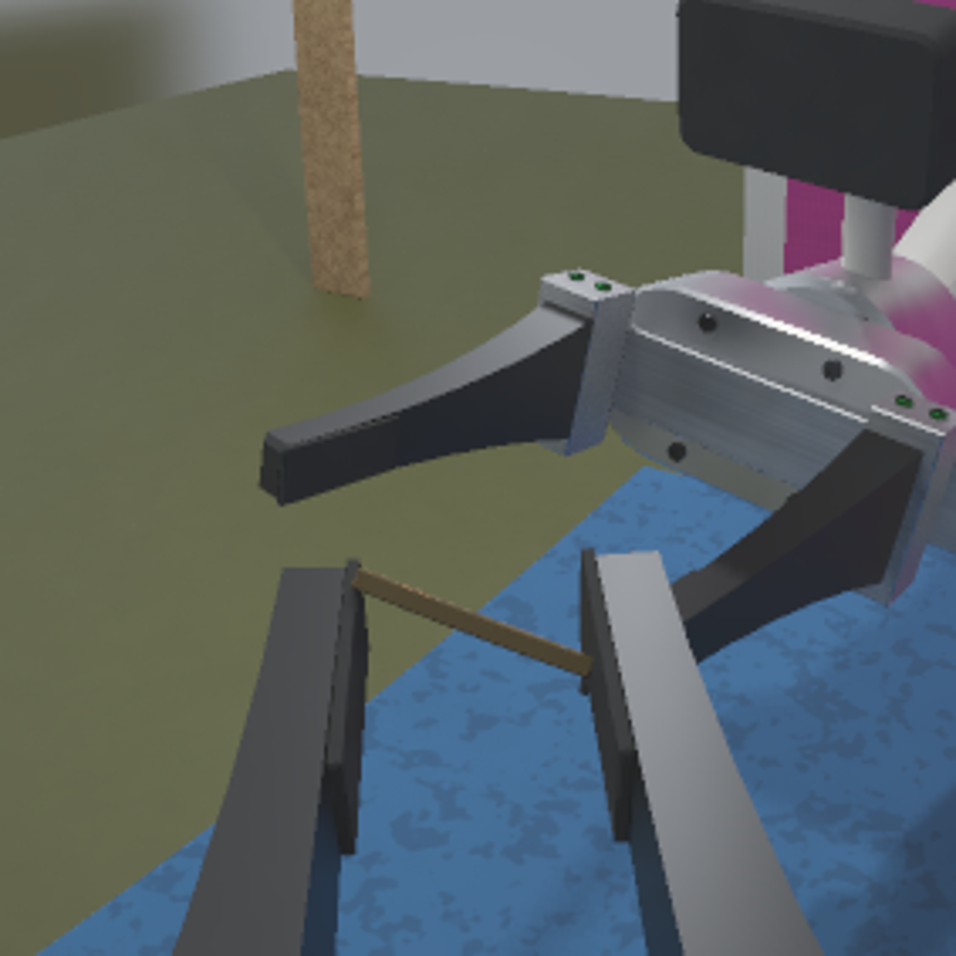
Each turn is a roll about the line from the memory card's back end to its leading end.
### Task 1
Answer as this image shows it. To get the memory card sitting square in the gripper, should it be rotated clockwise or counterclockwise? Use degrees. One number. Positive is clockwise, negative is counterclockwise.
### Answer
-24
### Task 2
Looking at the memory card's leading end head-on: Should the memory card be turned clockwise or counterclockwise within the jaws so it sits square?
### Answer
clockwise
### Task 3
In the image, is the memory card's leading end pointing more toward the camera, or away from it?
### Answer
away
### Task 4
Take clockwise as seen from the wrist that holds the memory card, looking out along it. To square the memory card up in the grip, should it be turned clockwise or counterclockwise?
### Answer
counterclockwise
